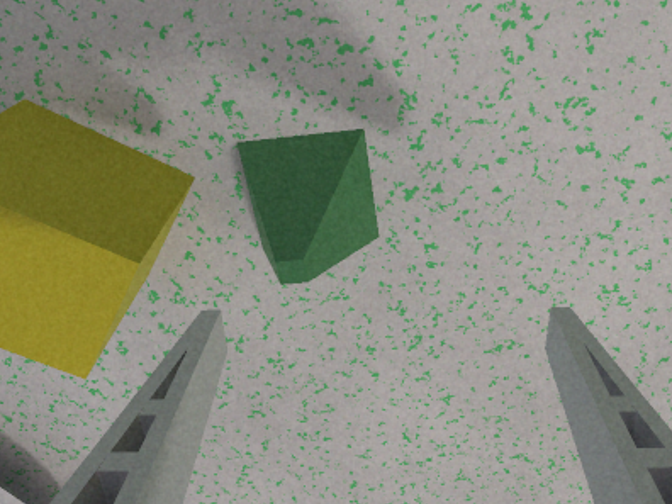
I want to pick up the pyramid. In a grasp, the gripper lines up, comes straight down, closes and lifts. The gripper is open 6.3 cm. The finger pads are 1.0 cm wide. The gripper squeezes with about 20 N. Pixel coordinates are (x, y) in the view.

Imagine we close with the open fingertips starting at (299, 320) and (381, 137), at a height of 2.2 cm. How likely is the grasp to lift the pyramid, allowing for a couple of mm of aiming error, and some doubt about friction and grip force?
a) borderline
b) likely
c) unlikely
a
